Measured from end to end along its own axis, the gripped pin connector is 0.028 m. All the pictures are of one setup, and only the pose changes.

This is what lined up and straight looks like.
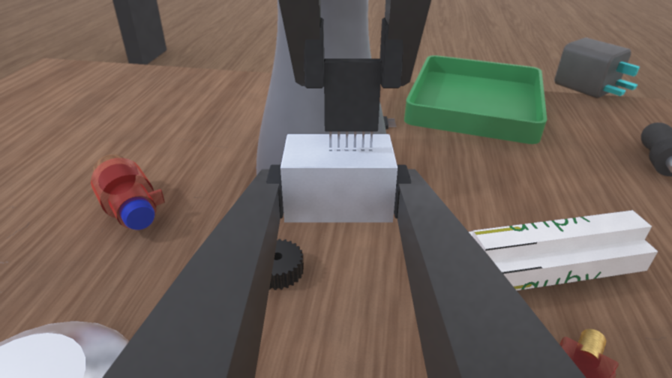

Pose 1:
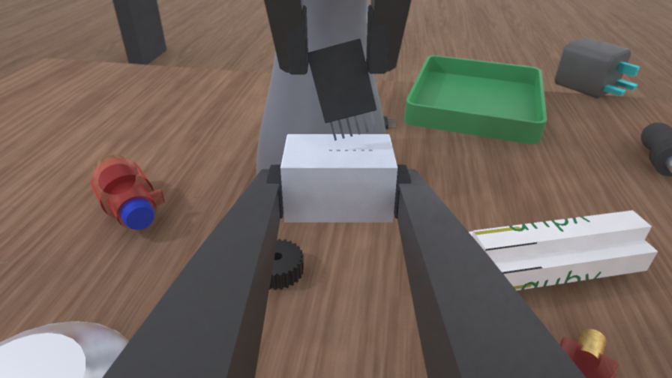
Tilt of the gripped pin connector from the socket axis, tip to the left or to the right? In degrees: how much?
15° right
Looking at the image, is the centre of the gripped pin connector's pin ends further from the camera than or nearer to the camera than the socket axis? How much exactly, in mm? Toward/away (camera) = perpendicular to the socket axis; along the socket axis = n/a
1 mm further
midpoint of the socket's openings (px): [350, 150]
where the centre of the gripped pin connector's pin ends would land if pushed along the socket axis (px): [355, 149]
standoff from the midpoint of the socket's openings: 5 mm

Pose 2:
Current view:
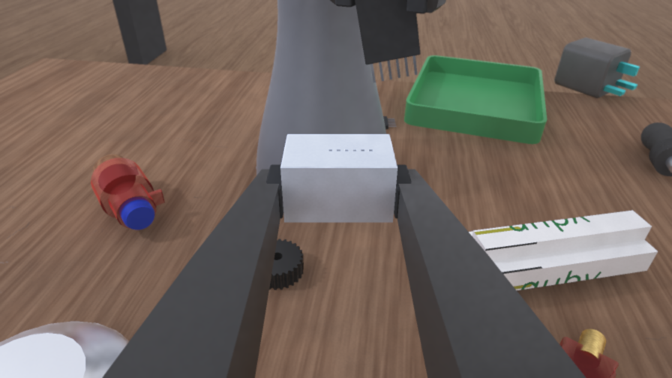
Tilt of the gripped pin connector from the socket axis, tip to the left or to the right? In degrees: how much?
11° right
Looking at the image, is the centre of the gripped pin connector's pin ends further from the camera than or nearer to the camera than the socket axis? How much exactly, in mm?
8 mm further
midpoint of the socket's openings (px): [350, 150]
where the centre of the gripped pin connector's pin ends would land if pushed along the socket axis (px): [390, 140]
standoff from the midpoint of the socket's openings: 21 mm

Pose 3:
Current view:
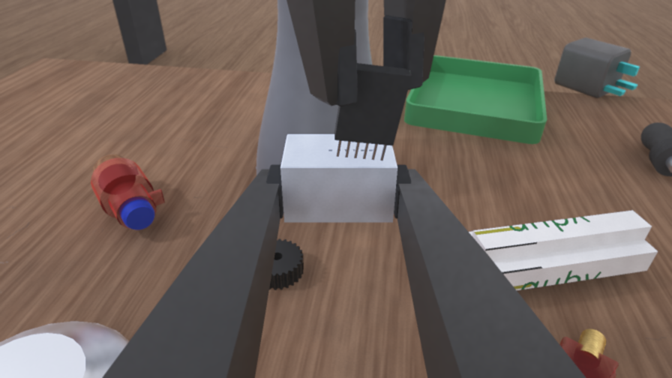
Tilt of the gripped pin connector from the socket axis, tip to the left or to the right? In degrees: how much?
8° left
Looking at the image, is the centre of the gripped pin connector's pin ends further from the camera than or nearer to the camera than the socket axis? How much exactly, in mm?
14 mm nearer
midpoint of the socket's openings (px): [350, 150]
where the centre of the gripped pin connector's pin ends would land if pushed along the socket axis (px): [359, 171]
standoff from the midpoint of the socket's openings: 5 mm

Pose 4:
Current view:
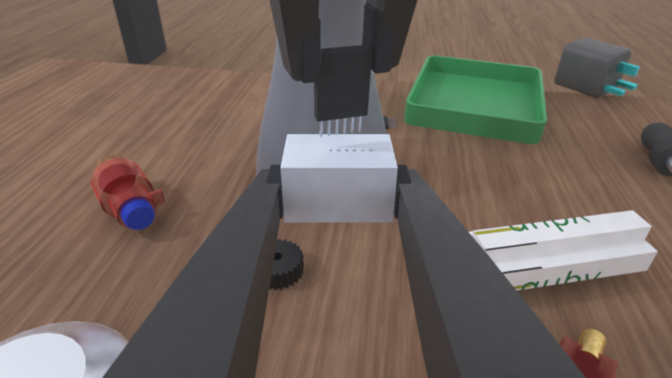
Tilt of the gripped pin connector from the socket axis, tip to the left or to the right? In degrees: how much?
1° left
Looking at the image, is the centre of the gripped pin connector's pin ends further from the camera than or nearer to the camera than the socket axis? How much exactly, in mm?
4 mm further
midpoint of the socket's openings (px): [350, 150]
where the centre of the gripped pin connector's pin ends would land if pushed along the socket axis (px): [340, 144]
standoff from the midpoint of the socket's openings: 4 mm

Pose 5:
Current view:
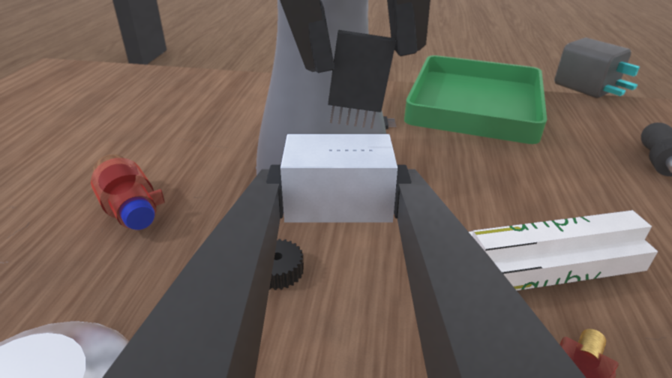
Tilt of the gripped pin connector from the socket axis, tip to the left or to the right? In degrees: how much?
8° left
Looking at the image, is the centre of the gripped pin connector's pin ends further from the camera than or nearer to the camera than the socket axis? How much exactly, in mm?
2 mm further
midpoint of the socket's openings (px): [350, 150]
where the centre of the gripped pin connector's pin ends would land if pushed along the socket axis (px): [350, 147]
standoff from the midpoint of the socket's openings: 8 mm

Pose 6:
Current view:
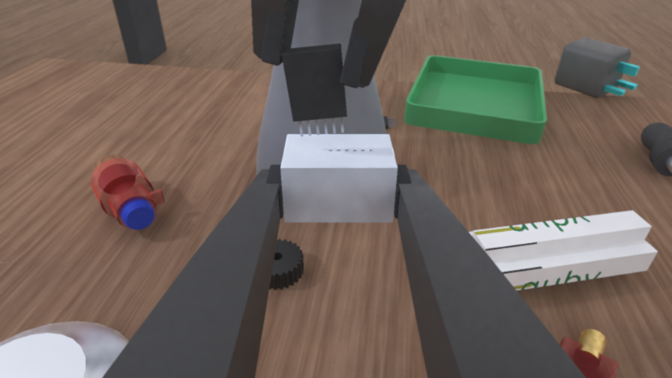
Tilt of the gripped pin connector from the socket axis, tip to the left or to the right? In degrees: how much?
5° right
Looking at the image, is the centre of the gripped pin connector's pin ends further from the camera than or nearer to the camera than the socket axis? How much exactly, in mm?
1 mm further
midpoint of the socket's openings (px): [350, 150]
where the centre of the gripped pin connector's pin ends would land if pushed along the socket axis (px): [322, 149]
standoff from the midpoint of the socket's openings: 5 mm

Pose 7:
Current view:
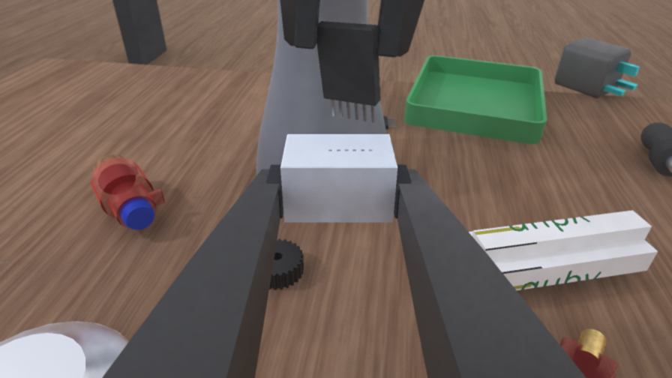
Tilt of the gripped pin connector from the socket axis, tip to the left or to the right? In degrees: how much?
5° right
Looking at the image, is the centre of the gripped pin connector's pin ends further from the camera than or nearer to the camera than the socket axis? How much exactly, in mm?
4 mm nearer
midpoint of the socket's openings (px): [350, 150]
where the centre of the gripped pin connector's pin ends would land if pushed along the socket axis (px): [352, 155]
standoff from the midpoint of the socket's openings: 12 mm
